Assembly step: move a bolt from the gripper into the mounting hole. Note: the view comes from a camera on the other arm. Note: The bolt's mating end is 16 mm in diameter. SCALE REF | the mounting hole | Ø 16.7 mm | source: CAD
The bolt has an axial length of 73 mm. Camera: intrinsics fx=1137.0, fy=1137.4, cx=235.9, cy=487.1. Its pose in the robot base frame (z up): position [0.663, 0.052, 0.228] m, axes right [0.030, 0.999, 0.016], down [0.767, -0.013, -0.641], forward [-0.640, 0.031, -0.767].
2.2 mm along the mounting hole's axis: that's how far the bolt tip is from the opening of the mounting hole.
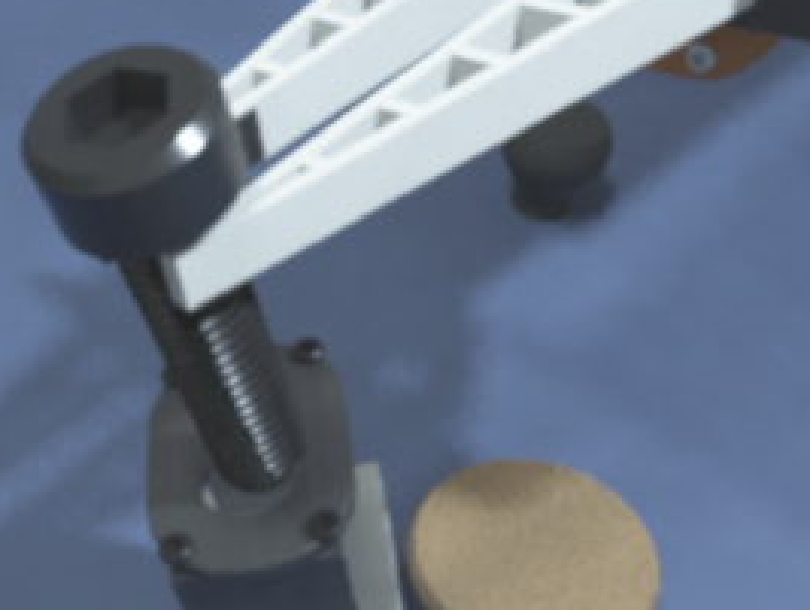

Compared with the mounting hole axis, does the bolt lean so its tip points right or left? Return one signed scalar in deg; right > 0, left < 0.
3
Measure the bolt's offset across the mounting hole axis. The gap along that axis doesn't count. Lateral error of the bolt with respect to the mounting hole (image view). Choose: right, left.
Right
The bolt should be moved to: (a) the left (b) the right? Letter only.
a
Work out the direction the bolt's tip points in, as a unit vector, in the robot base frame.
[-0.12, 0.27, -0.96]
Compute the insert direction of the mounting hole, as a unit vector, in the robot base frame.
[0.00, 0.23, -0.97]
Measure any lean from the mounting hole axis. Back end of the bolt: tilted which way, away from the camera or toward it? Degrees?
Toward the camera, 6°
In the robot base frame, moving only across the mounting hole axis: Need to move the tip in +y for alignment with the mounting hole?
no
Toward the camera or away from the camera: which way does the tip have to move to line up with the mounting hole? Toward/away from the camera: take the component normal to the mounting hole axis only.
toward
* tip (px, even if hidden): (262, 455)
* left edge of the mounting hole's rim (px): (200, 491)
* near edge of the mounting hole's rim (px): (259, 512)
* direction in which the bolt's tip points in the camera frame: [0.25, 0.52, 0.82]
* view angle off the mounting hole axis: 41°
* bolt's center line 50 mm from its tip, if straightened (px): (188, 215)
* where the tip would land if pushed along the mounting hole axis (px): (265, 464)
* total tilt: 7°
